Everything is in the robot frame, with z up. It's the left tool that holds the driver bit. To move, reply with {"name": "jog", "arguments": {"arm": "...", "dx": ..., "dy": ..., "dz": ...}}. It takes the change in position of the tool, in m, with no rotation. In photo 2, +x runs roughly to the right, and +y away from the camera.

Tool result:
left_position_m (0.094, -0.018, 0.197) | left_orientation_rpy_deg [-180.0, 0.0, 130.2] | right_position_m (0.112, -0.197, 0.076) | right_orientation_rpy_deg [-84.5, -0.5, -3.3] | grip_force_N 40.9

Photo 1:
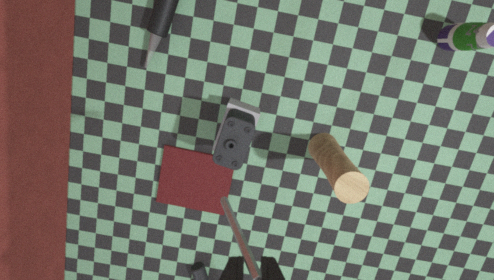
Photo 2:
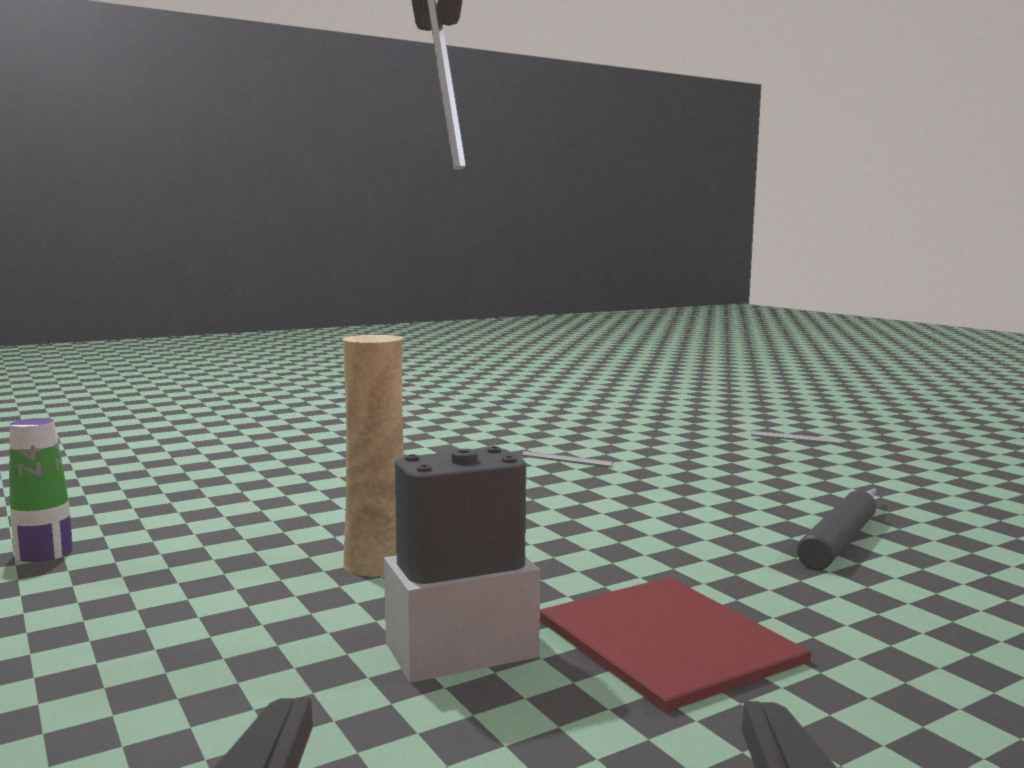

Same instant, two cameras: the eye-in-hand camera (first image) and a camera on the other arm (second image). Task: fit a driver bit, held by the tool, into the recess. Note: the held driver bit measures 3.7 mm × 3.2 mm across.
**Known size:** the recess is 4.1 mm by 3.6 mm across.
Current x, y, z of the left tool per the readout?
(0.094, -0.018, 0.197)
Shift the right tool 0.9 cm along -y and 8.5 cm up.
{"name": "jog", "arguments": {"arm": "right", "dx": 0.000, "dy": -0.009, "dz": 0.085}}
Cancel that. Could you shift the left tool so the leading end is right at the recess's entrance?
{"name": "jog", "arguments": {"arm": "left", "dx": 0.001, "dy": -0.002, "dz": -0.087}}
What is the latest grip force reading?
40.9 N
